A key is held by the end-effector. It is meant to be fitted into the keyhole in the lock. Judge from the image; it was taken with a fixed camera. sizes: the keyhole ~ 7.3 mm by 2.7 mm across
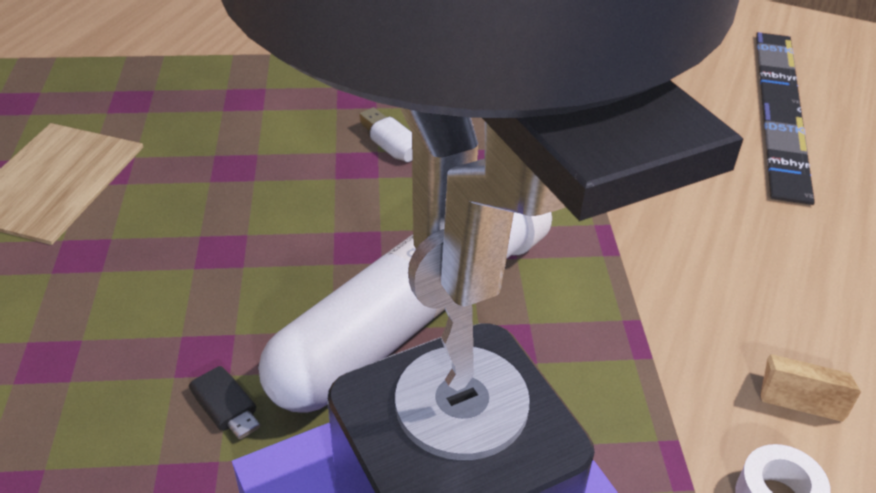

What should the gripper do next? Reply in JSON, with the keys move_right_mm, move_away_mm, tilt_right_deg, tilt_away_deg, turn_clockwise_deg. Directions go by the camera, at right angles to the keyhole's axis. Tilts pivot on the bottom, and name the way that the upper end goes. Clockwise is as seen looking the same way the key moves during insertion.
{"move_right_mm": 0.9, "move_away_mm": 3.5, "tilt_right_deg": 4, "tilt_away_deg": 1, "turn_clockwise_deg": 0}
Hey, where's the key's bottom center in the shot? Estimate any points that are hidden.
x=458, y=385
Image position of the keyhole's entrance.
x=462, y=396
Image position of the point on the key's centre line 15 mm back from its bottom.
x=456, y=342
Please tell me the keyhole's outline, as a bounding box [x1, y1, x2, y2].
[445, 387, 478, 406]
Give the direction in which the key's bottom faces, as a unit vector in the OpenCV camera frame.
[0.04, 0.73, 0.69]
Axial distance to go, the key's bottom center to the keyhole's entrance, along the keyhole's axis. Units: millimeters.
8.4 mm
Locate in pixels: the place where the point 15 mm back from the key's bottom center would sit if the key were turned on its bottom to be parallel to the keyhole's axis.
x=461, y=341
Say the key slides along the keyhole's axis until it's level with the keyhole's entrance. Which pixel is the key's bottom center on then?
x=457, y=408
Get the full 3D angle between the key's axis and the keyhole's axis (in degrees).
4.0°
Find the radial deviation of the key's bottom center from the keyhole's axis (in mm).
3.6 mm
